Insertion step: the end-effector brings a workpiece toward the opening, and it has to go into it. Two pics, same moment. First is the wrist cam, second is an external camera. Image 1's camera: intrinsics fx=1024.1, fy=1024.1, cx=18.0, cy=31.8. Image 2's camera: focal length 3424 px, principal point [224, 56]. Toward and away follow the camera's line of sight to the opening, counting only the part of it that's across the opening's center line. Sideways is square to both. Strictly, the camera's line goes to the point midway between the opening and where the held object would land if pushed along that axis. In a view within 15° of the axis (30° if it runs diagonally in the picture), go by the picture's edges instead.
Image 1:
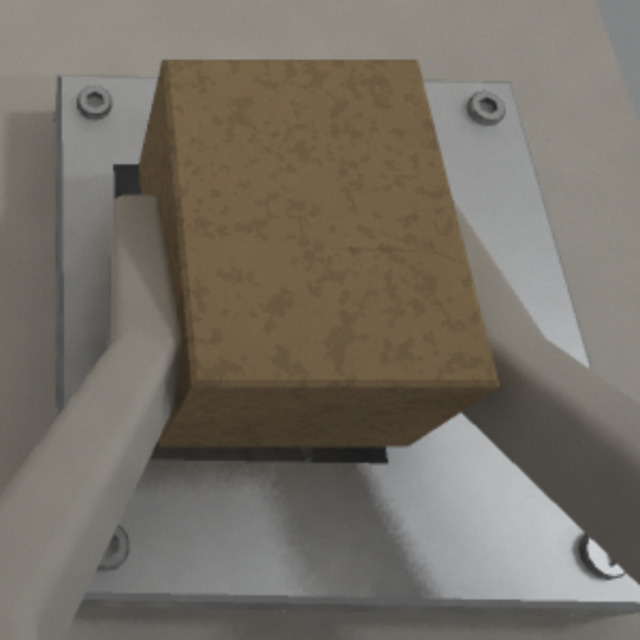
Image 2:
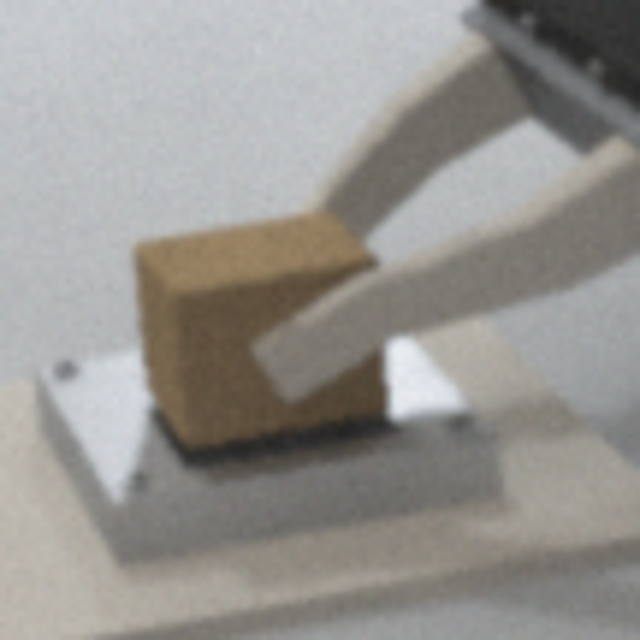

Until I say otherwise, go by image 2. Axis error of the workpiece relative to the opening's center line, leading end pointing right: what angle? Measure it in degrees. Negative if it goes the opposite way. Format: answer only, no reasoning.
0
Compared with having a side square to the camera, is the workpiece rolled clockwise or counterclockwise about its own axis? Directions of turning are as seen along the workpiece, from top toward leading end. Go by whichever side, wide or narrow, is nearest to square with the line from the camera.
Counterclockwise
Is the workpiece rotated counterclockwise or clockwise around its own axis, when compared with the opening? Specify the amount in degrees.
1 deg counterclockwise
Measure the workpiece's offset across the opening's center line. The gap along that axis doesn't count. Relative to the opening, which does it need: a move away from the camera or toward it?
toward
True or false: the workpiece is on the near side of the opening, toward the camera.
False
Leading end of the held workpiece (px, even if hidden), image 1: [262, 296]
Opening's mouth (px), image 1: [239, 301]
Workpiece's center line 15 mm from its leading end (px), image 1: [287, 254]
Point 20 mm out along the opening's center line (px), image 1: [270, 246]
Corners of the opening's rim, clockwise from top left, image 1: [113, 164], [338, 167], [388, 463], [124, 459]
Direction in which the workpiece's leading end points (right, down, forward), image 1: [0.00, 0.55, 0.84]
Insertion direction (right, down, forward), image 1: [0.00, 0.55, 0.84]
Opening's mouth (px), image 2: [271, 419]
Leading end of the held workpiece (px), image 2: [267, 402]
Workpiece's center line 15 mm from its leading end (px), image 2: [260, 325]
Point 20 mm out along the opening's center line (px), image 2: [263, 315]
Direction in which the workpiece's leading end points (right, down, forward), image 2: [0.08, 0.96, 0.28]
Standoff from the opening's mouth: 2 mm
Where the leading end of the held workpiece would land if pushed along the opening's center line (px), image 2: [268, 414]
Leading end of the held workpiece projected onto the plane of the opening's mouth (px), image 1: [258, 301]
